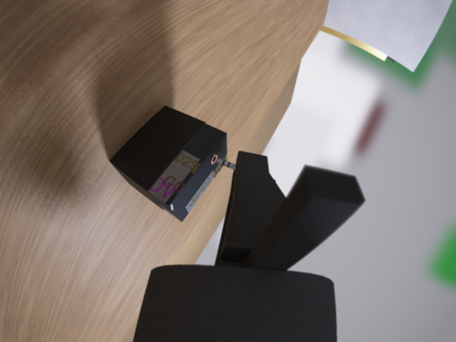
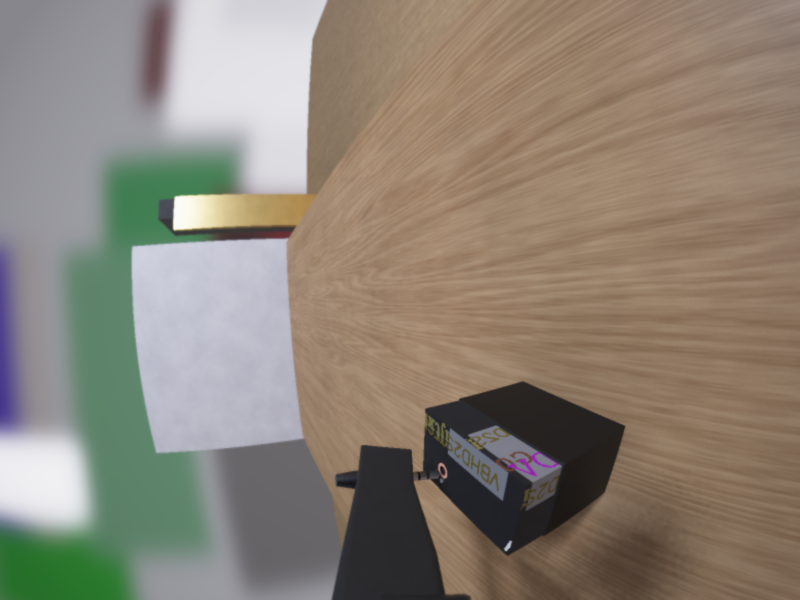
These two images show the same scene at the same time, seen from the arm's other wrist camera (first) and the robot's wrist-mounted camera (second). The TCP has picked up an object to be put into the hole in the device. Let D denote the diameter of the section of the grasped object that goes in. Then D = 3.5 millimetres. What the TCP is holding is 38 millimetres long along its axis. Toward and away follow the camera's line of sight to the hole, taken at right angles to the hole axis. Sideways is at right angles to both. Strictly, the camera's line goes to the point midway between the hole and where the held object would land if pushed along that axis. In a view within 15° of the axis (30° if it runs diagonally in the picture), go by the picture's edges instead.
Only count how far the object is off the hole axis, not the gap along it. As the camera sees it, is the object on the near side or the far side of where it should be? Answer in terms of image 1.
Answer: the near side
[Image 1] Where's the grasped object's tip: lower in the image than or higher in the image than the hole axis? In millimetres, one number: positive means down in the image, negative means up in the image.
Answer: -1
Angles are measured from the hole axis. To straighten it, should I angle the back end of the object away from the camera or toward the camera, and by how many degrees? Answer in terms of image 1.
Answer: Toward the camera, 10 degrees
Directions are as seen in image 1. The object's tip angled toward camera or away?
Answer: toward
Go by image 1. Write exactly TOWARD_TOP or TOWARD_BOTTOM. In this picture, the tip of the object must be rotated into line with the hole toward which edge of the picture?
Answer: TOWARD_TOP
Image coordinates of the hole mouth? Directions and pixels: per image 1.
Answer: (214, 159)
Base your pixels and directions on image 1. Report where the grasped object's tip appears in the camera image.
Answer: (216, 159)
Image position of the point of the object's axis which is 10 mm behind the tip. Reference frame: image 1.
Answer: (231, 165)
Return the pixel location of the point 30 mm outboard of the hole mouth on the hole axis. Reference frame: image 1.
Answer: (257, 181)
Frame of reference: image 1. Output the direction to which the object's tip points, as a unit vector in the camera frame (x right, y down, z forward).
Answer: [-0.92, -0.38, 0.09]
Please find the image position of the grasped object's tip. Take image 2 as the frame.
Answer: (438, 473)
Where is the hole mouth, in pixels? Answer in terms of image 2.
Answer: (442, 470)
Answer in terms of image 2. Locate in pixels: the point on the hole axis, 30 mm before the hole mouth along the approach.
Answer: (368, 492)
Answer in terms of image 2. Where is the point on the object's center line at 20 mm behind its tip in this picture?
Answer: (386, 478)
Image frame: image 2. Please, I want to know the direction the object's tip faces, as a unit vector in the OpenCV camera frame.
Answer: [0.95, 0.08, 0.29]
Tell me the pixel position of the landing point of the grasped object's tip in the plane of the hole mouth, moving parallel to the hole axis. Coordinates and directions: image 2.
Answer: (442, 472)
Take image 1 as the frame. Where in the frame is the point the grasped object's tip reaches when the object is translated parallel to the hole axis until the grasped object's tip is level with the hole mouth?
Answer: (214, 158)
